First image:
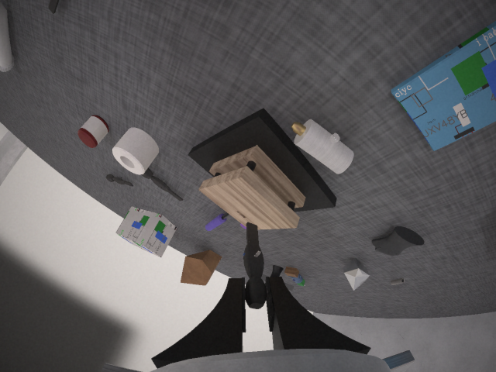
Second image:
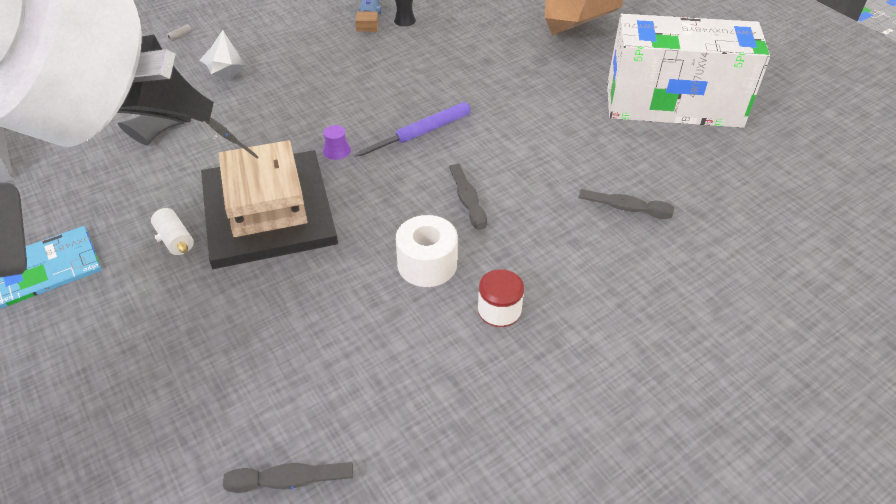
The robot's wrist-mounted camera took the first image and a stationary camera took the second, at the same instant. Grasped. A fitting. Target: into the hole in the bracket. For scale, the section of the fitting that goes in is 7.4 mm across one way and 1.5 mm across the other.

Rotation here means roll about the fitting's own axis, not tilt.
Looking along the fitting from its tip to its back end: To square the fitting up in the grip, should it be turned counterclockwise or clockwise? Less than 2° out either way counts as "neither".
Clockwise

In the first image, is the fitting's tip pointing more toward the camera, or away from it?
Away
